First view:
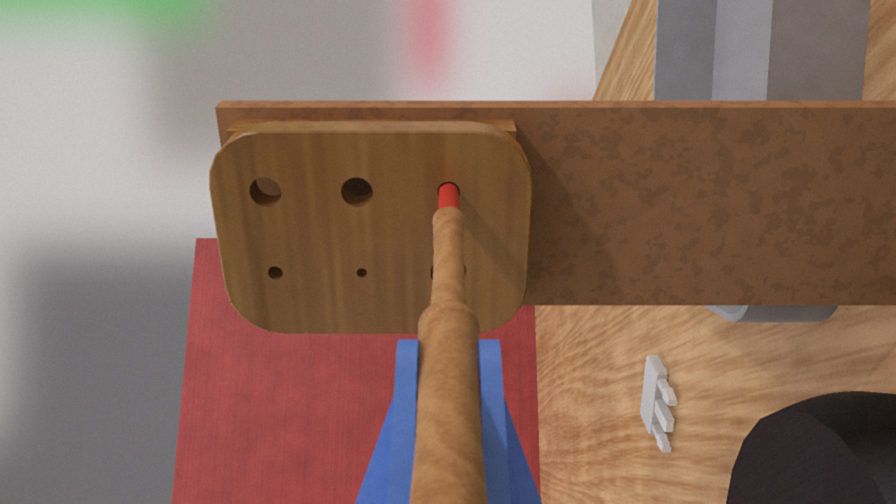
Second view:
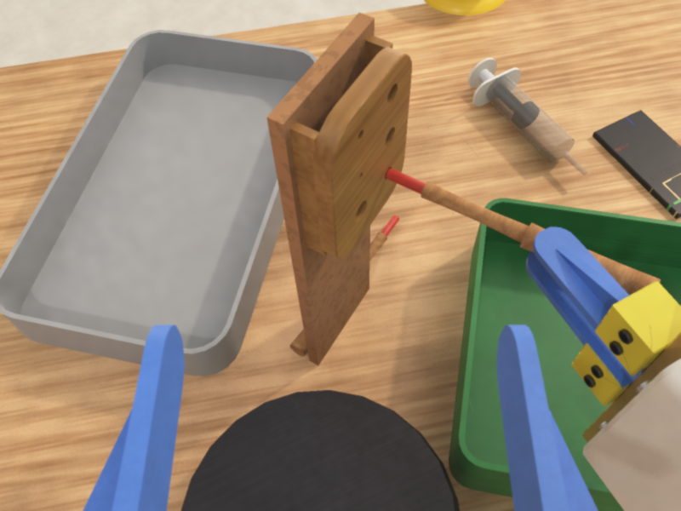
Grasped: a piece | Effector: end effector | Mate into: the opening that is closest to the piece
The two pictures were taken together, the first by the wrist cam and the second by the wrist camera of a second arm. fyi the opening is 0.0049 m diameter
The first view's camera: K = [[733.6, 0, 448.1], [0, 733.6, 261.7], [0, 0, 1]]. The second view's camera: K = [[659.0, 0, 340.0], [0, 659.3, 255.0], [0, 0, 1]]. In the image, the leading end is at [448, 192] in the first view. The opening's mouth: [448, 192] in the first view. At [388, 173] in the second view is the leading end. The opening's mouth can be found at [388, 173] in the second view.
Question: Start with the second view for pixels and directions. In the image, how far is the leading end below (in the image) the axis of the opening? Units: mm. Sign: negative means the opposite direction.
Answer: 0.0
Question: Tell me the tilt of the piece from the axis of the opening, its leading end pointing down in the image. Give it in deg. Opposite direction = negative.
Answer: 0
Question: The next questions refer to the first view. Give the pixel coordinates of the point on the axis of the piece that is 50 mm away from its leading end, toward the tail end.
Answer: [448, 315]
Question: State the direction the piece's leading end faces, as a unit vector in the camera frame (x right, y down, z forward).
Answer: [0.00, -0.46, 0.89]
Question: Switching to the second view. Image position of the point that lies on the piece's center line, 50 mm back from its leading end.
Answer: [516, 230]
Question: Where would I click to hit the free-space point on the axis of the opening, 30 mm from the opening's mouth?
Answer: [463, 206]
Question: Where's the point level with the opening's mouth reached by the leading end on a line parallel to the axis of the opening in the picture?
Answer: [388, 173]
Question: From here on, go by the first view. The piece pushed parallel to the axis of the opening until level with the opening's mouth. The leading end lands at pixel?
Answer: [448, 192]
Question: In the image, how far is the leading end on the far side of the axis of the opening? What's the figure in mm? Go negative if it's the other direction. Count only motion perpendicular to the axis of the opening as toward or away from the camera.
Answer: 0.0
